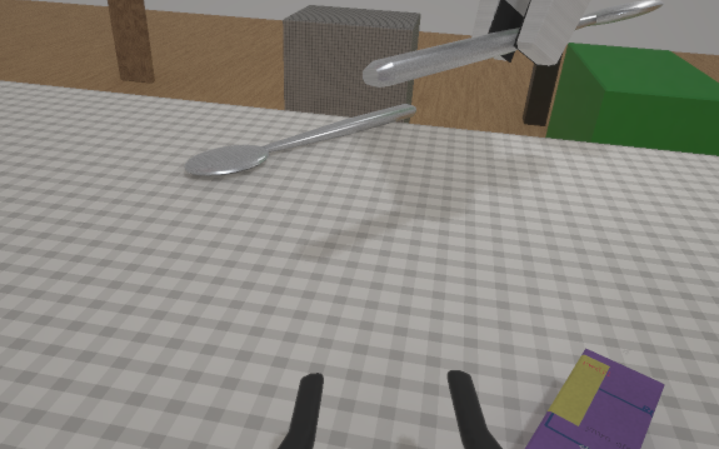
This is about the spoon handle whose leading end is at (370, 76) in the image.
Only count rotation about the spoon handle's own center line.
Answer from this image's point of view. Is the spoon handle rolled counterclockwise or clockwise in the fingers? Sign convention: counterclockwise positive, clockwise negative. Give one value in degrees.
13
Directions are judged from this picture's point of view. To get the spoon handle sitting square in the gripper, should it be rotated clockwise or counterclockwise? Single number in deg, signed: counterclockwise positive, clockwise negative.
-13
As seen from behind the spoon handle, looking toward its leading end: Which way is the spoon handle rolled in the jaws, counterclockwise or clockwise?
clockwise
